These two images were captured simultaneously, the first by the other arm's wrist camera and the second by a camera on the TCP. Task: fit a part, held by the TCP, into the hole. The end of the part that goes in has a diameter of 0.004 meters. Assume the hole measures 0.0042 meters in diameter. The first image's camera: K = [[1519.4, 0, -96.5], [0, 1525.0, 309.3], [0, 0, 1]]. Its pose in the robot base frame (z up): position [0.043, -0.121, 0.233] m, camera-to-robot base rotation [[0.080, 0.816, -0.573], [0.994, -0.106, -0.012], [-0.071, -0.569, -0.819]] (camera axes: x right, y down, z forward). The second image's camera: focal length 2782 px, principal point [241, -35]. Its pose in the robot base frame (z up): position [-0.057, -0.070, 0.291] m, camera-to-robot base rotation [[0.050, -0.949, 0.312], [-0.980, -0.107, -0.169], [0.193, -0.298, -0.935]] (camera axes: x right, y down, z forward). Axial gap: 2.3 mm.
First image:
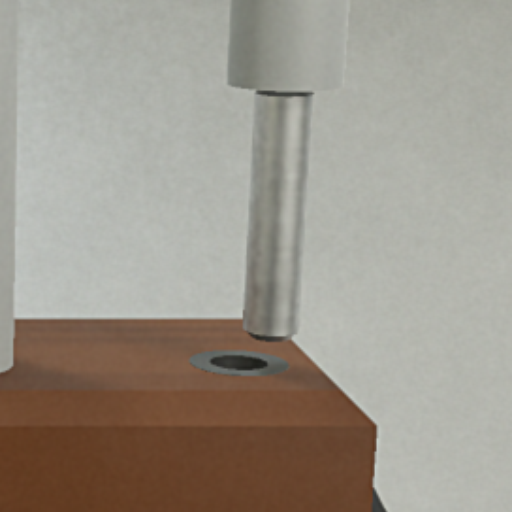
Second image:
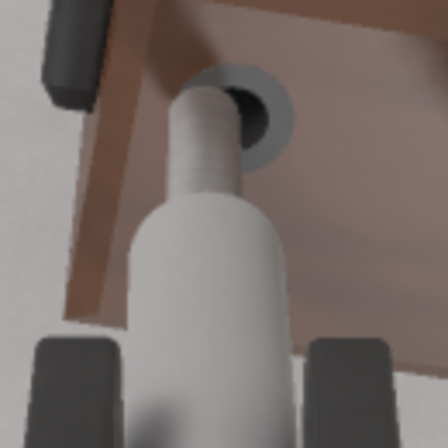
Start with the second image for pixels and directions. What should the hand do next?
Swing the part's rear end 2° farther from the camera, pivoting on its tip. Shift the part 2 mm right and 1 mm farther from the camera. Then slide it straight in.
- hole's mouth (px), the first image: [238, 363]
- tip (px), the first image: [270, 336]
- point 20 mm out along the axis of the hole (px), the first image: [253, 86]
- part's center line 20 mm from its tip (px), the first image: [286, 54]
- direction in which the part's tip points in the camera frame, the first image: [0.01, 0.96, 0.26]
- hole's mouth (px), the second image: [232, 119]
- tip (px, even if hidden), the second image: [203, 114]
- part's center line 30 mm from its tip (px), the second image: [209, 381]
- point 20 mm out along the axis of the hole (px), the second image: [233, 295]
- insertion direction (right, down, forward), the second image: [-0.01, -0.40, 0.92]
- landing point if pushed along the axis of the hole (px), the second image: [203, 96]
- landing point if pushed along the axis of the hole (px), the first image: [268, 367]
